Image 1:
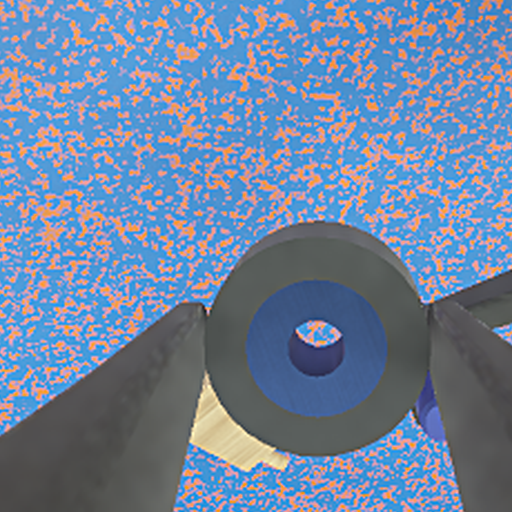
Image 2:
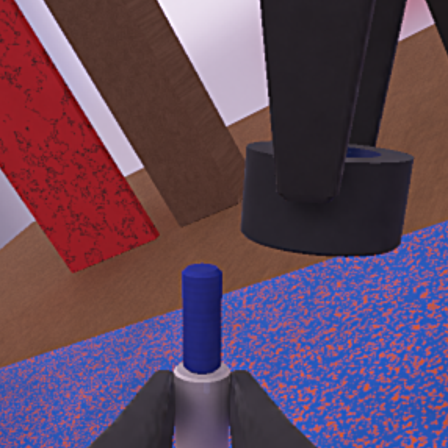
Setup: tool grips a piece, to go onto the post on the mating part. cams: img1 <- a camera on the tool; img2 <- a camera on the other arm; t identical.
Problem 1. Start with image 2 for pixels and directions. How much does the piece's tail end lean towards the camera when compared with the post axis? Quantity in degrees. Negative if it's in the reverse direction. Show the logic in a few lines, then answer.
If it were straight, the piece would be seen about 76° from end-on
It's seen about 78° from end-on
Its tail end leans 78 - 76 = 2° away from the camera, so its leading end points towards the camera
Final answer: -2
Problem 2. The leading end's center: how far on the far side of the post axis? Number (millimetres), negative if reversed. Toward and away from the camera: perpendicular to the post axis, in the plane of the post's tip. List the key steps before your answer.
Image 2: leading end at (319,237), post at (202,267)
Image 1: leading end at (320,321), post at (444,421)
Let g be the gap along the axis, d the offset away from image 2's camera, and s the offset to the right in image 2
s ≈ 26.3 mm
In image 2 it looks 7.1 mm out along the axis: 0.96 g + 0.28 d - 0.02 s = 7.1
In image 1 it looks -15.9 mm across the axis (right is positive): -1.0 d + 0.04 s = -15.9
Solving: g = 3.0 mm, d = 17.0 mm
Final answer: 17.0
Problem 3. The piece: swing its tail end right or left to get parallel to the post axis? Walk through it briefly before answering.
Leading end at (319,237)
10 mm back along its center line: (324,195)
If it were straight, that would be at (321,195)
The difference has a component of 2.2 px right
At about 4.38 px/mm, that's 2.2 / 4.38 = 0.5 mm
Its tail end leans asin(0.5 / 10) = 3° that way, so its leading end points left
Final answer: Left
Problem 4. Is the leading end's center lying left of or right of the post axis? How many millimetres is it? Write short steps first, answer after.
Leading end at (319,237), post at (202,267)
Gap along the axis ≈ 3.1 mm
Pushed straight on, it lands at (318,250)
Its miss has a component of 115.6 px right
Scale that way ≈ 4.4 px/mm
Offset = 115.6 / 4.4 = 26.3 mm
Final answer: Right, 26.3 mm
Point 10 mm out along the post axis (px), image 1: (450,441)
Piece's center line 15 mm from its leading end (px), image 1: (317,341)
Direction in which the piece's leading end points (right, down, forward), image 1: [0.06, -0.18, 0.98]
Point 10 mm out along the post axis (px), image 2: (202,222)
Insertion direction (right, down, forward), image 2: [0.00, 0.92, 0.39]
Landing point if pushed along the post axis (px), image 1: (319,316)
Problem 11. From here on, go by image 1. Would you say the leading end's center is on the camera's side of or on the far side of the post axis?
Camera's side
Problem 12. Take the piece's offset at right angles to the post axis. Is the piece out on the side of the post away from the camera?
No
